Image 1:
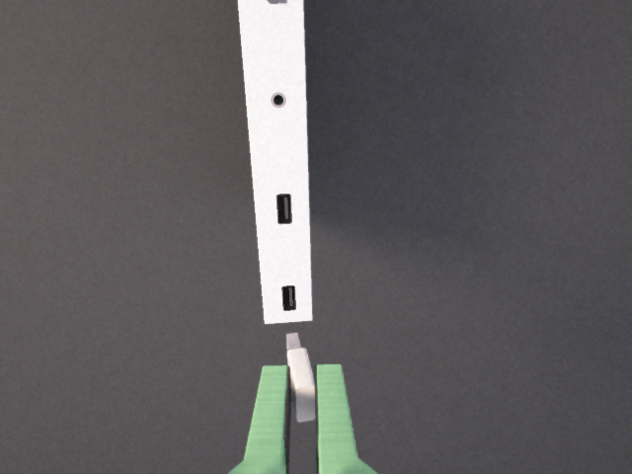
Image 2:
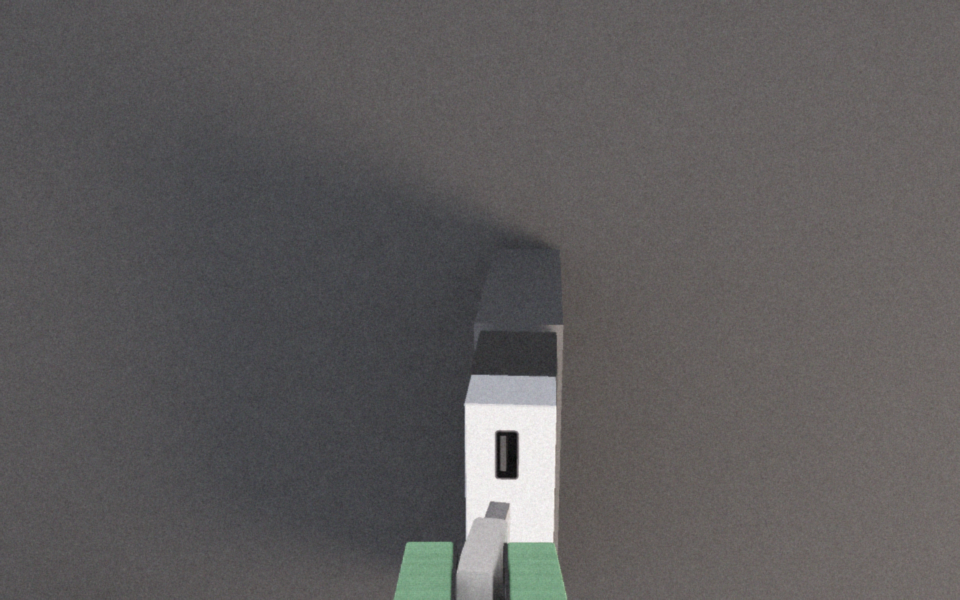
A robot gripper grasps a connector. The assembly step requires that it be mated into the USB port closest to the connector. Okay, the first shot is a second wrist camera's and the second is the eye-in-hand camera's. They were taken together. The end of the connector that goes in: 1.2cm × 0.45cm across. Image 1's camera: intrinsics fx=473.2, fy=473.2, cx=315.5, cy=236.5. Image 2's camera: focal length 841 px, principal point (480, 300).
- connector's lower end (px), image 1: (292, 344)
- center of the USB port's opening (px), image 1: (289, 298)
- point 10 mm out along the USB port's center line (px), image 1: (290, 311)
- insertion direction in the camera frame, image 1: [-0.10, -0.44, 0.89]
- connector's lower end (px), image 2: (499, 526)
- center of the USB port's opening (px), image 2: (506, 455)
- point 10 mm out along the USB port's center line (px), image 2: (504, 474)
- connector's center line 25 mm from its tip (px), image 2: (479, 595)
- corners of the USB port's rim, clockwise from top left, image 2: (496, 431), (517, 432), (517, 478), (496, 477)
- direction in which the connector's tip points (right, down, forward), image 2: [0.17, -0.25, 0.95]
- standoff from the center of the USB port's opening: 32.8 mm
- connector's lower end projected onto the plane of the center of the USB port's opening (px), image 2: (507, 455)
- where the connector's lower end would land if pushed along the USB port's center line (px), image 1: (288, 298)
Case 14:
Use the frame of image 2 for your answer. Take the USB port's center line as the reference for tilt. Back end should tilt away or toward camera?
away
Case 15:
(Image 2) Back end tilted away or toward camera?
toward
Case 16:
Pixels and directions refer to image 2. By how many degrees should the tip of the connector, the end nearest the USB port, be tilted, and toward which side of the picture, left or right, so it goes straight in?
6° to the left
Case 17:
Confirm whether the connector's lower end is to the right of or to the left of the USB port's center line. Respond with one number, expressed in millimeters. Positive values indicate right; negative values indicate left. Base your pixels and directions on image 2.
0.1
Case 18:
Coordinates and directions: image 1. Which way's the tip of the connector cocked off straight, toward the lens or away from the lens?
Toward
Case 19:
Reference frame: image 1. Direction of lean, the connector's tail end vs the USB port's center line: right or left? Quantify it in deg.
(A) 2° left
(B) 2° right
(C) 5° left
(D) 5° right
D
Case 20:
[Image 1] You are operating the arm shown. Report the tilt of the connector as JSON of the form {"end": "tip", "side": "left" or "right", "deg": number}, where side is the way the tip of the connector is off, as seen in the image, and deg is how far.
{"end": "tip", "side": "left", "deg": 5}
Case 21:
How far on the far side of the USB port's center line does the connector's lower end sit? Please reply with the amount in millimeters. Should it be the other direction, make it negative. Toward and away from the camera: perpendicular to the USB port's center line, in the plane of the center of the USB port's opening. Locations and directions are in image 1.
0.0
